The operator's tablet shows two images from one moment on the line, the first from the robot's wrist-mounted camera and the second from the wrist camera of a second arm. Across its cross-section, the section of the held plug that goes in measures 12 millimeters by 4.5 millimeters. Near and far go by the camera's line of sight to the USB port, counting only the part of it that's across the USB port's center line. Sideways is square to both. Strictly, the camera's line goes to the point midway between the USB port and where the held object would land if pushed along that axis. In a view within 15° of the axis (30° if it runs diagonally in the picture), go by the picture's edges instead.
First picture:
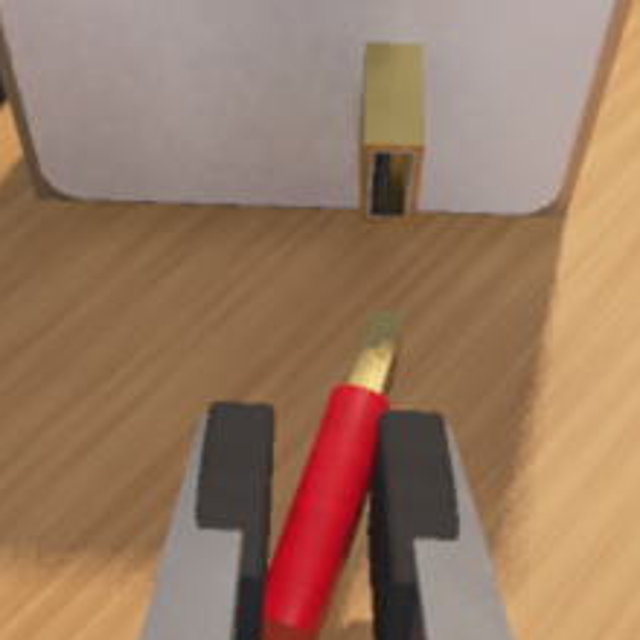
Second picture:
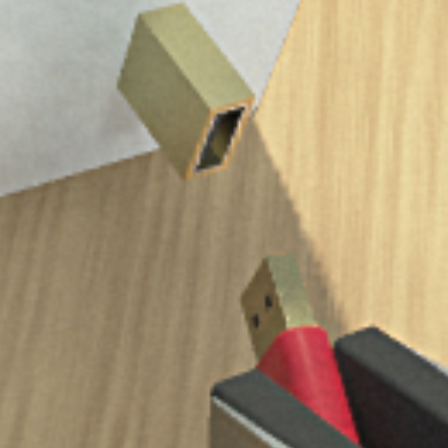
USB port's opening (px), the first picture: (390, 185)
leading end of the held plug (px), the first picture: (387, 334)
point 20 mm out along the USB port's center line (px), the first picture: (391, 305)
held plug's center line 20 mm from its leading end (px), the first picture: (342, 467)
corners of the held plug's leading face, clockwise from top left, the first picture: (373, 306), (407, 315), (400, 360), (369, 351)
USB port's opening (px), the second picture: (219, 139)
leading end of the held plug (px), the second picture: (266, 275)
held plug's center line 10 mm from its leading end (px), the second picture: (284, 338)
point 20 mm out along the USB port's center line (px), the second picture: (296, 247)
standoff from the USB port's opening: 17.4 mm
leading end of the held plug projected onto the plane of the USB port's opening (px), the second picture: (202, 183)
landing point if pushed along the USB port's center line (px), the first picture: (386, 232)

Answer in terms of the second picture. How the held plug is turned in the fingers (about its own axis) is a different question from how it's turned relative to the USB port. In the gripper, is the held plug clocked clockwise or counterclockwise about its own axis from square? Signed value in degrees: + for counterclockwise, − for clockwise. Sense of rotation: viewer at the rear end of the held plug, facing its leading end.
2.4

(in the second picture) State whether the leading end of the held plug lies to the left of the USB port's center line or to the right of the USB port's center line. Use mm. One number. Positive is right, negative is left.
-5.7

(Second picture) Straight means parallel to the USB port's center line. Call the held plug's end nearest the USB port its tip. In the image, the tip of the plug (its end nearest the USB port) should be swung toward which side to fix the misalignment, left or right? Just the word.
left

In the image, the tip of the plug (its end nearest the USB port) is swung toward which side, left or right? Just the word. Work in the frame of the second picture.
right

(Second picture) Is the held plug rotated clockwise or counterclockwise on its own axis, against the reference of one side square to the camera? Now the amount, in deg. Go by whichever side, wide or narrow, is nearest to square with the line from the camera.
27.7° clockwise

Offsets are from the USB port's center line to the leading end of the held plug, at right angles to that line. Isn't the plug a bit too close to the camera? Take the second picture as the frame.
No

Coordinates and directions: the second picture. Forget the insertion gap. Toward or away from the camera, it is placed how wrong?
Too far away from the camera

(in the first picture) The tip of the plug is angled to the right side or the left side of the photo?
It is angled to the right side.
